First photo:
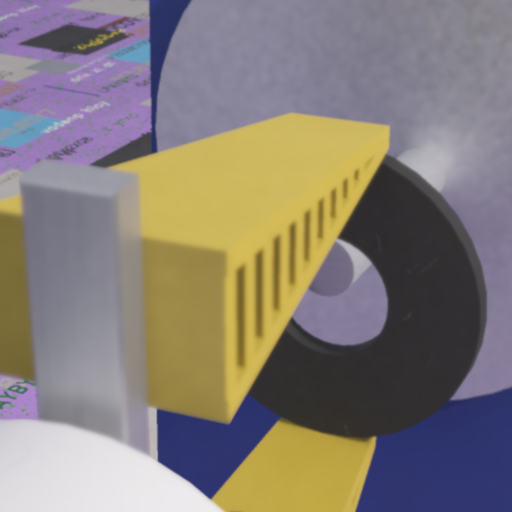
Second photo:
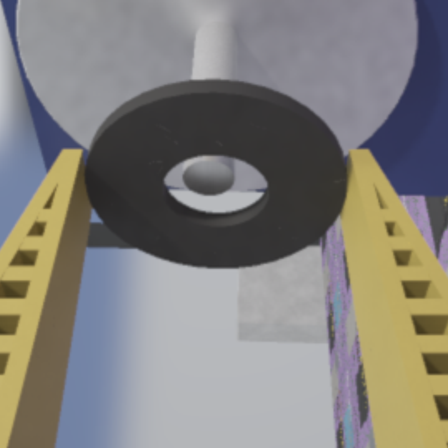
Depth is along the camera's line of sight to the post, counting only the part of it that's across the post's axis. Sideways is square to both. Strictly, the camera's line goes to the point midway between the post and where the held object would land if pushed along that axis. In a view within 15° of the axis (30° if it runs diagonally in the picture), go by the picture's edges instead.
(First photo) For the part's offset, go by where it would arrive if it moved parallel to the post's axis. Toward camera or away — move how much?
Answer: 0.8 mm away from the camera.

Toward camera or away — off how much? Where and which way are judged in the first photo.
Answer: 0.8 mm toward the camera.

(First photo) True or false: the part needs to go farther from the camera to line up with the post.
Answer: True

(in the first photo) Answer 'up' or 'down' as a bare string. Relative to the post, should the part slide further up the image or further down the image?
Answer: up

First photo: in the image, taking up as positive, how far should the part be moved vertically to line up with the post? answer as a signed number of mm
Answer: +4.0 mm

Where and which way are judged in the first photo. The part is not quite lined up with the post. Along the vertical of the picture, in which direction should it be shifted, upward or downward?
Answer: Upward
